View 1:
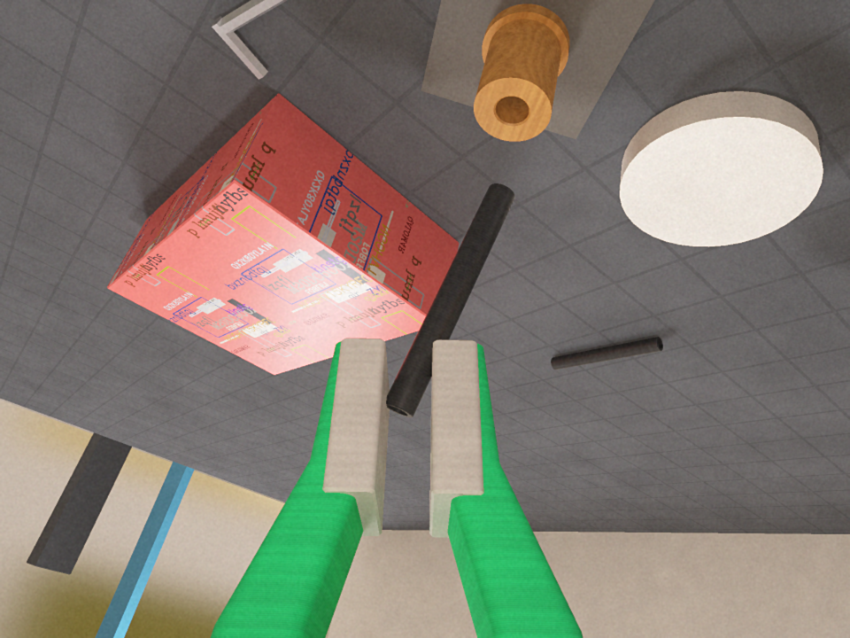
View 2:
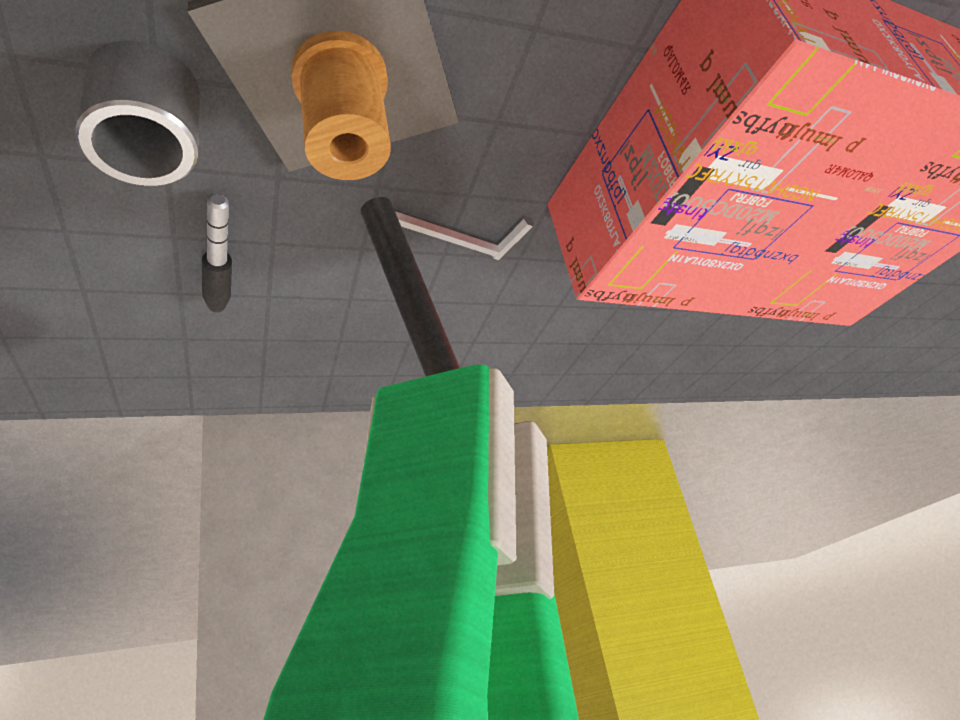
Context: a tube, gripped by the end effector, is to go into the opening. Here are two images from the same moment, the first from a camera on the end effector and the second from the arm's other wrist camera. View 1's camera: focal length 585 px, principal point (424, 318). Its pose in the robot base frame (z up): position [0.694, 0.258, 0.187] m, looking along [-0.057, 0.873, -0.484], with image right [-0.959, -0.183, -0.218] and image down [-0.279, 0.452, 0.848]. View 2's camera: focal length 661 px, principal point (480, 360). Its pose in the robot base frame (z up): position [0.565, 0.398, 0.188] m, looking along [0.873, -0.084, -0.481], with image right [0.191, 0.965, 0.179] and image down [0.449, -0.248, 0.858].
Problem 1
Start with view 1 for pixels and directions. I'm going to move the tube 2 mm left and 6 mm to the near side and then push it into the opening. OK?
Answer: Not yet. Swing the tube's back end 12 degrees right and 8 degrees to the near side, pivoting on its tip. Then make that move, and slide it straight in.
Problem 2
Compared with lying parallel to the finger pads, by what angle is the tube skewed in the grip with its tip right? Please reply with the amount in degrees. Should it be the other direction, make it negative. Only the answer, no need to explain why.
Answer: 23
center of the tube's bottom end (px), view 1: (501, 193)
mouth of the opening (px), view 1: (512, 111)
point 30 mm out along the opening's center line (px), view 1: (494, 194)
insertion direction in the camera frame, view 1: [0.22, -0.85, 0.48]
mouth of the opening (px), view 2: (348, 148)
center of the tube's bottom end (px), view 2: (376, 207)
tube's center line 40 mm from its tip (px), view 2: (438, 362)
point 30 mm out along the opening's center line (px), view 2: (359, 243)
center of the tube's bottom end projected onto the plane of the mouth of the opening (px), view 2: (365, 134)
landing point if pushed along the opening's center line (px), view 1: (514, 129)
